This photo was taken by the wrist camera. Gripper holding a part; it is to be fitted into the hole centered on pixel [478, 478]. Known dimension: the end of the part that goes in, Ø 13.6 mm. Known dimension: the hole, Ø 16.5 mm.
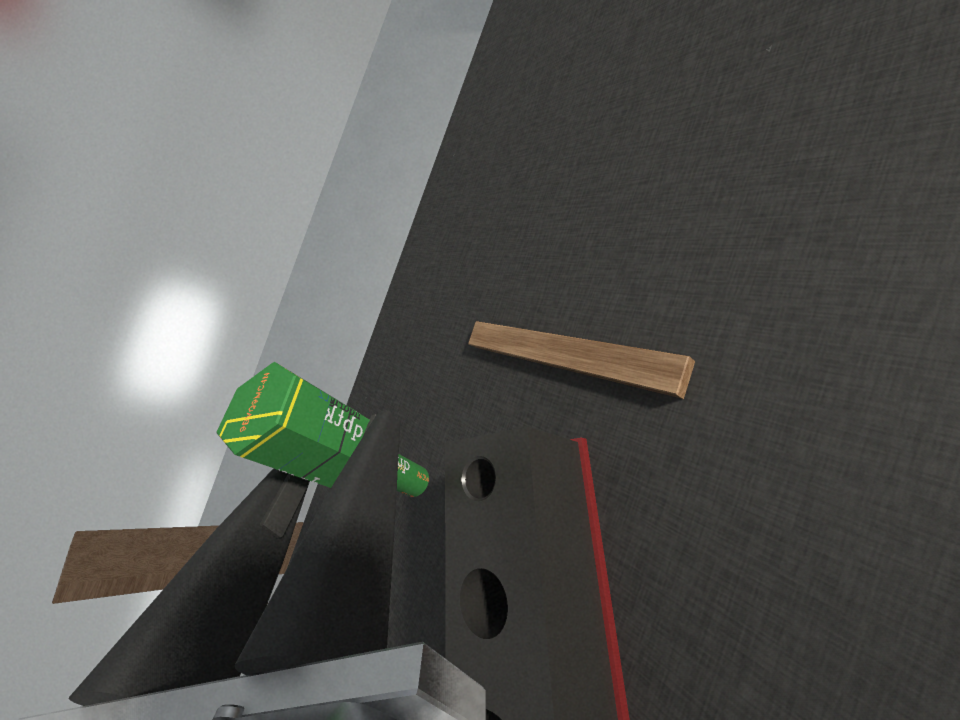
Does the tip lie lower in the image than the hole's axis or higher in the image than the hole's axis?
lower
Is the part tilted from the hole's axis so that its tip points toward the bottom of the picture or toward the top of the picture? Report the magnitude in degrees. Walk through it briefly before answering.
Tip at (417, 481)
50 mm back along its center line: (339, 444)
If it were straight, that would be at (313, 475)
The difference has a component of 32.4 px toward the top of the picture
At about 2.98 px/mm, that's 32.4 / 2.98 = 10.9 mm
Its back end leans asin(10.9 / 50) = 13° that way, so its tip points toward the bottom of the picture
So: down, 13°
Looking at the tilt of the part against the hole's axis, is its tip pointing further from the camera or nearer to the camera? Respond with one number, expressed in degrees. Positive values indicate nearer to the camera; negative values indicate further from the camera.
-11
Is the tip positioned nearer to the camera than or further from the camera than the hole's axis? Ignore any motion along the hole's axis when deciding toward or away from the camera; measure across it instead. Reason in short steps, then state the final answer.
Tip at (417, 481), hole at (478, 478)
Gap along the axis ≈ 10.1 mm
Pushed straight in, it lands at (432, 482)
Its miss has a component of 44.9 px further from the camera
Scale that way ≈ 1.66 px/mm
Offset = 44.9 / 1.66 = 27.0 mm
So: further
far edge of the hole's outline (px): (463, 477)
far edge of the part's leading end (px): (406, 480)
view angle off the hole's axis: 38°
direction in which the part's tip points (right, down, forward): [0.41, 0.51, 0.75]
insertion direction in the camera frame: [0.60, 0.29, 0.74]
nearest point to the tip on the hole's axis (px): (463, 476)
